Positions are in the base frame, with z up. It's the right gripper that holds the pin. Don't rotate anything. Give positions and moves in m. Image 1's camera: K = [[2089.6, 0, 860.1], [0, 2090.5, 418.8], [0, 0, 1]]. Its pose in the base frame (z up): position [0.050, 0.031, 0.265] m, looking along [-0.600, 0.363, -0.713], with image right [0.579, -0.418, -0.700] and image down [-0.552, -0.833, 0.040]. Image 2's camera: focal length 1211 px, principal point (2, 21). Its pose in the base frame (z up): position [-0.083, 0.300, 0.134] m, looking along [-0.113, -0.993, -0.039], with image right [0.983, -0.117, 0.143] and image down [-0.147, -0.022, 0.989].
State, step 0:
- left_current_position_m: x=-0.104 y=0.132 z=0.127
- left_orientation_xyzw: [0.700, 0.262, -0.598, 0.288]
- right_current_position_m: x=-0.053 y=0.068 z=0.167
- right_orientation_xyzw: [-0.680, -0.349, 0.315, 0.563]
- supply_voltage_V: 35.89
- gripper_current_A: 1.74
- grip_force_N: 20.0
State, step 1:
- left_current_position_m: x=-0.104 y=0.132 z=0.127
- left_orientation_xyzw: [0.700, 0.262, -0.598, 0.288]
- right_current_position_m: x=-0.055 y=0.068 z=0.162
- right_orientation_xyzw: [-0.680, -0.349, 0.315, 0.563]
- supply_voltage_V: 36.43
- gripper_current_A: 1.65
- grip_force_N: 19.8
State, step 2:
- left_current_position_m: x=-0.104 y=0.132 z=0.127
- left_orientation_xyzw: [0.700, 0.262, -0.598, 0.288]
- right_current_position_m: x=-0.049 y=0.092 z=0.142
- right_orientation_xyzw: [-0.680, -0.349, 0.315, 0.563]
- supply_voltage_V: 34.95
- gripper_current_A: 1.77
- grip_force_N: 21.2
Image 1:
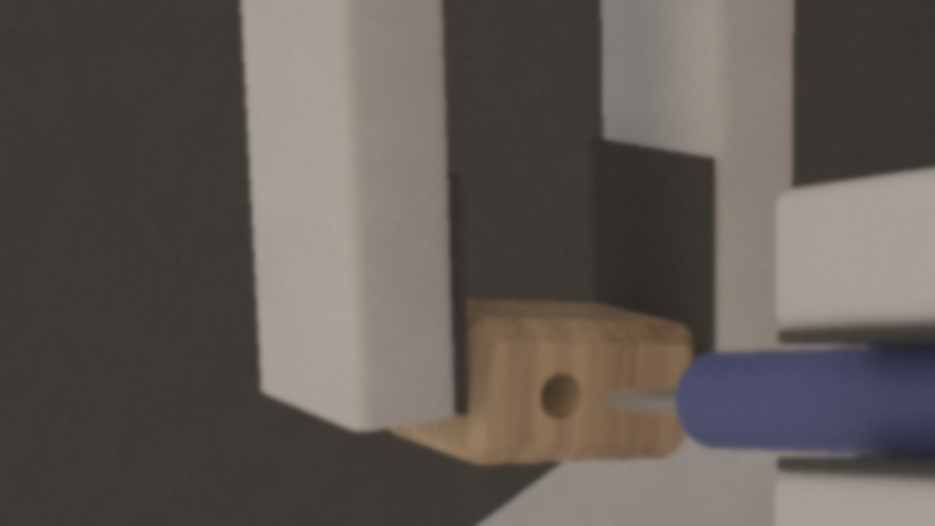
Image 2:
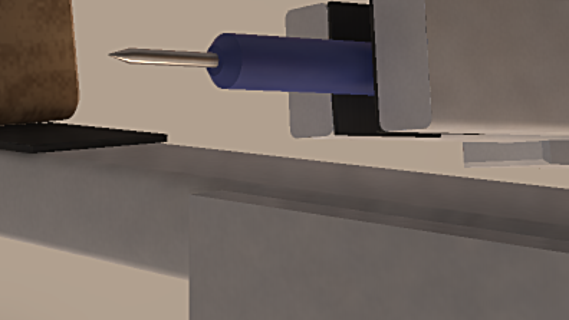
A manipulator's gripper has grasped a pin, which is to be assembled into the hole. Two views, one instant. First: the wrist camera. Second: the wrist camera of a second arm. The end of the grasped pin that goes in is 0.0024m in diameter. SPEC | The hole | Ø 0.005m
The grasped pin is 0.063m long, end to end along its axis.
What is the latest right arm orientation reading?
[-0.680, -0.349, 0.315, 0.563]
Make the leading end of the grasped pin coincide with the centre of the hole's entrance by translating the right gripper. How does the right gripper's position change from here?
x=-0.008 y=0.006 z=-0.002
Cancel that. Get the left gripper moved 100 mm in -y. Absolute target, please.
x=-0.104 y=0.032 z=0.127
